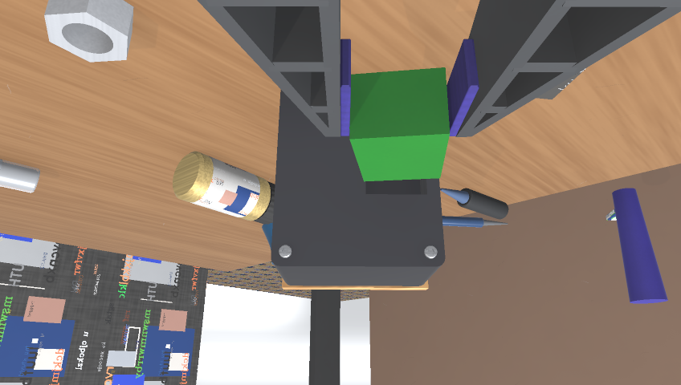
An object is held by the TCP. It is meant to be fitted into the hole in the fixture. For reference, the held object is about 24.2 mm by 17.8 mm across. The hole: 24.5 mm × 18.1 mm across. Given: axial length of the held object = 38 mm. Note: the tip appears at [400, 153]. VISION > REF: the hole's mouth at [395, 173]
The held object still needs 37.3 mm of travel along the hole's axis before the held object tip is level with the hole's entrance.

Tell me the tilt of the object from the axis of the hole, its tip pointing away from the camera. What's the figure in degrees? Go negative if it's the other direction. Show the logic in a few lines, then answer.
Tip at [400, 153]
30 mm back along its center line: [398, 115]
If it were straight, that would be at [413, 104]
The difference has a component of 13.5 px closer to the camera
At about 3.29 px/mm, that's 13.5 / 3.29 = 4.1 mm
Its rear end leans asin(4.1 / 30) = 8° that way, so its tip points farther from the camera
=> +8
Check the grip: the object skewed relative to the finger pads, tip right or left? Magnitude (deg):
Right, 8°
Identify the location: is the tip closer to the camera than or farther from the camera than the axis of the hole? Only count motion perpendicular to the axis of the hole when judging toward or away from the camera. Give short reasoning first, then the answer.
Tip at [400, 153], hole at [395, 173]
Gap along the axis ≈ 37.3 mm
Pushed straight in, it lands at [389, 194]
Its miss has a component of 21.5 px closer to the camera
Scale that way ≈ 2.29 px/mm
Offset = 21.5 / 2.29 = 9.4 mm
=> Closer
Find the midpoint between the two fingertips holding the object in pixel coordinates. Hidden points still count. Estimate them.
[397, 114]
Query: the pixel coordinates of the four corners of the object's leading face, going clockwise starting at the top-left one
[363, 130], [437, 126], [440, 178], [363, 181]
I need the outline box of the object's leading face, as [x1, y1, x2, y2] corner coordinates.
[363, 126, 440, 181]
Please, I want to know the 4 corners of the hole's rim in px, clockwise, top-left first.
[365, 153], [424, 153], [427, 194], [365, 194]
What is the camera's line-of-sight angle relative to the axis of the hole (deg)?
24°
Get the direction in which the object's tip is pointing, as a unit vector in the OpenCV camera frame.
[0.14, 0.26, 0.96]
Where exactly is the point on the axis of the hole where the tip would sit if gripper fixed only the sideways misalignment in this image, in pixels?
[407, 129]
